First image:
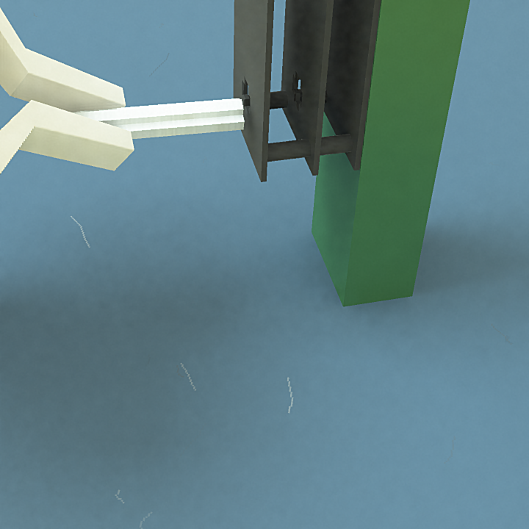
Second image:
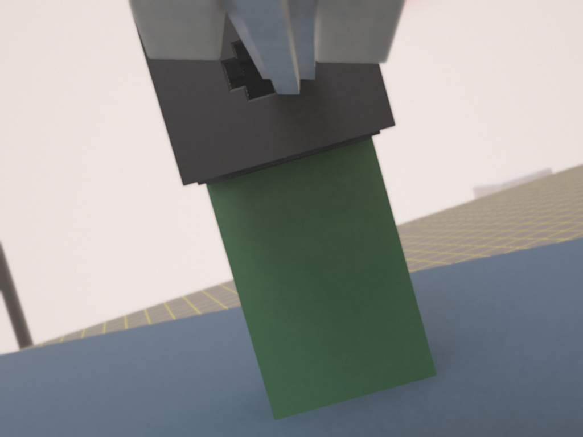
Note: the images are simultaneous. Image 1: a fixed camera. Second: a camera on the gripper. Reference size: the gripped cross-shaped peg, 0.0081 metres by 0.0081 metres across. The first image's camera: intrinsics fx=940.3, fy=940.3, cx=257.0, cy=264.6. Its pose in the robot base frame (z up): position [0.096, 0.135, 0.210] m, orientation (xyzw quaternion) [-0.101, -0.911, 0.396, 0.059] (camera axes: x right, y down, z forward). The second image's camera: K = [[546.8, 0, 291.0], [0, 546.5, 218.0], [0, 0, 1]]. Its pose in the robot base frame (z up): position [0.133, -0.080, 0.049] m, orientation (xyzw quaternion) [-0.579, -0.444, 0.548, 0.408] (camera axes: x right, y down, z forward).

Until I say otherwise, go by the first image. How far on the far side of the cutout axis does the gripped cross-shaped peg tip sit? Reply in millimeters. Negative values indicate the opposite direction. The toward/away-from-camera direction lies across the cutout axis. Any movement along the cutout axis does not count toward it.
-3.3
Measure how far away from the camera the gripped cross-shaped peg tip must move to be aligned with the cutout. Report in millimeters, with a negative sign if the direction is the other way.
3.3
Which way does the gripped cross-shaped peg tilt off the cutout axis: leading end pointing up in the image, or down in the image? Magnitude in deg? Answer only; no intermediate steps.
1.5 degrees down
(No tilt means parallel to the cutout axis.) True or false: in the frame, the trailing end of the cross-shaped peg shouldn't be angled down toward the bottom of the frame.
False
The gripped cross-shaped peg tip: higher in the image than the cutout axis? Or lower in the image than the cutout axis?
Lower
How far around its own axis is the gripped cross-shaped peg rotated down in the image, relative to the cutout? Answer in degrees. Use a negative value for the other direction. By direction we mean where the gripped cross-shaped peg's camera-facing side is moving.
16.9
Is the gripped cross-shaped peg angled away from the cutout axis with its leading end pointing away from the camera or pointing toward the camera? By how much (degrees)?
2.4 degrees toward
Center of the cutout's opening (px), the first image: x=246, y=96
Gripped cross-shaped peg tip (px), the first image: x=241, y=113
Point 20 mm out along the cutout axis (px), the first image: x=174, y=104
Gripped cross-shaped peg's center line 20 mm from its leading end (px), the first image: x=168, y=120
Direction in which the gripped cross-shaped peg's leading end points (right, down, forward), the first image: [0.98, -0.11, 0.15]
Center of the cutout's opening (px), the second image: x=254, y=68
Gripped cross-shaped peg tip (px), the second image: x=289, y=67
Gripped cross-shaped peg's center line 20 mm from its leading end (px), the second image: x=281, y=35
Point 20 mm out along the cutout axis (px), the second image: x=244, y=34
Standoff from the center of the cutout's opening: 2.4 mm
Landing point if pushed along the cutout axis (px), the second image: x=289, y=71
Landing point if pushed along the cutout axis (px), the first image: x=250, y=112
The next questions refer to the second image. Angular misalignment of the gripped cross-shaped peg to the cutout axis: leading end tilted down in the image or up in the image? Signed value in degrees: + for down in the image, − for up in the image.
-0.8
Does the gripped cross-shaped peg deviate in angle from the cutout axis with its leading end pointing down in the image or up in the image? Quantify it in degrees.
0.8 degrees up
